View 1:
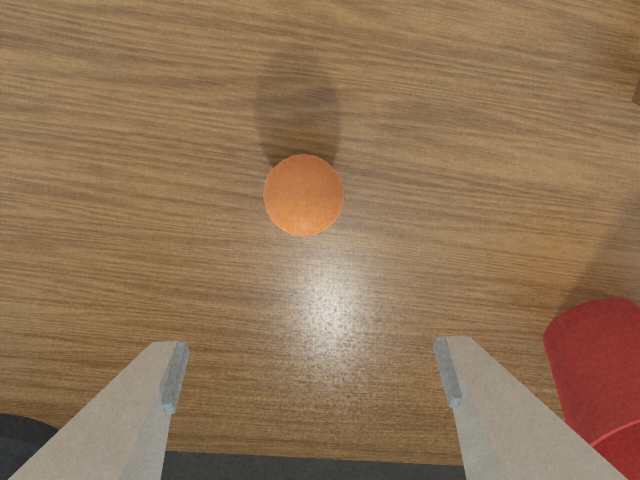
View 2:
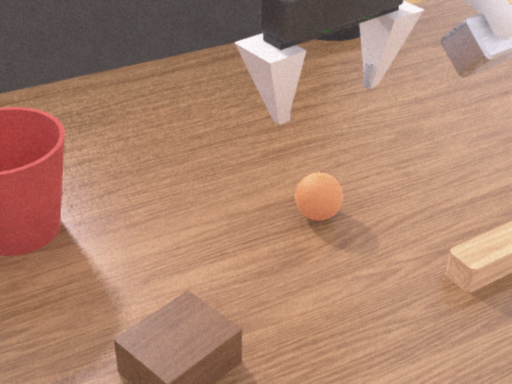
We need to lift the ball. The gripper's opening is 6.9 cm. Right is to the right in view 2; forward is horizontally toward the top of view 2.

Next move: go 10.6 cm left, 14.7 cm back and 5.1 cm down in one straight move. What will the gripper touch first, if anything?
Nothing
